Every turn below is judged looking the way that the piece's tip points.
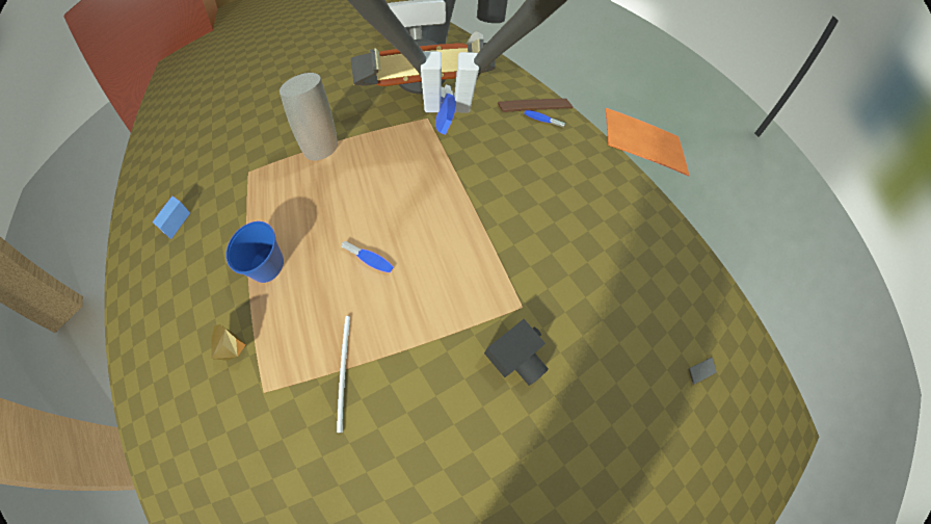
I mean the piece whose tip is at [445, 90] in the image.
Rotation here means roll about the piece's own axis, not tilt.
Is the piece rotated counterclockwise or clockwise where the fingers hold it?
Clockwise
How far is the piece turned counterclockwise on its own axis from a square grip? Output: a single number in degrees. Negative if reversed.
-22
